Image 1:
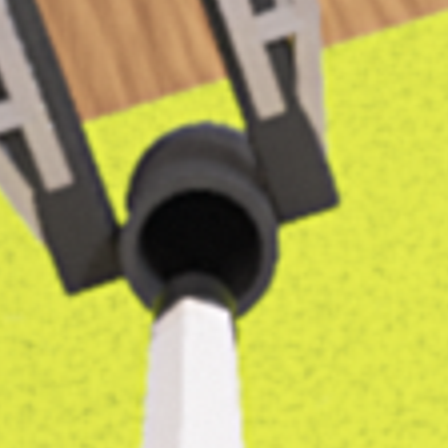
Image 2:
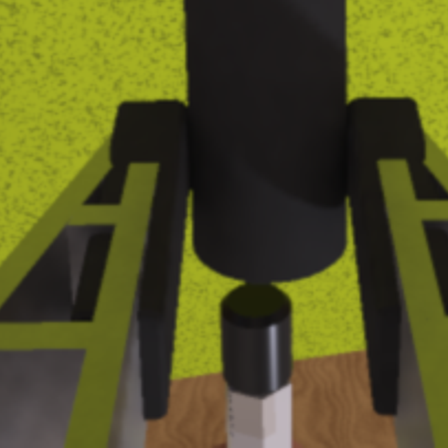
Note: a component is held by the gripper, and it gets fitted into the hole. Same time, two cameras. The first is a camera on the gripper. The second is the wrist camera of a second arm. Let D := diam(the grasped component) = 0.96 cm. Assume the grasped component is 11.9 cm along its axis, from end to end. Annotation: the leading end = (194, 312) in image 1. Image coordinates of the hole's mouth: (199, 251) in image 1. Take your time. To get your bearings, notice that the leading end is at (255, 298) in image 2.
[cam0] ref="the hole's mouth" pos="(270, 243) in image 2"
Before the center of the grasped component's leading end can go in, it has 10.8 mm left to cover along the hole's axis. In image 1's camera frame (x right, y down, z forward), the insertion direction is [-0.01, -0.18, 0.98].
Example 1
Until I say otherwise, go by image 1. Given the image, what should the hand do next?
Tilt the component's tail end 4° toward the top of the picture, pivoting on its leading end. Shift the component 5.3 mm toward the top of the picture. Then guide it straight in.
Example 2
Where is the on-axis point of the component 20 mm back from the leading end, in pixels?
(193, 361)
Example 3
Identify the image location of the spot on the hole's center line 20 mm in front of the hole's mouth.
(195, 281)
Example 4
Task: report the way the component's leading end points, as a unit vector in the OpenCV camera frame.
[-0.03, -0.24, 0.97]
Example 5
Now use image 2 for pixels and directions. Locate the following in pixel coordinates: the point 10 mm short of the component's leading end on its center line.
(257, 363)
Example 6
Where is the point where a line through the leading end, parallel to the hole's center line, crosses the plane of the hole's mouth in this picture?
(253, 223)
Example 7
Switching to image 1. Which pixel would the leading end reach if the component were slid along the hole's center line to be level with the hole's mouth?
(196, 295)
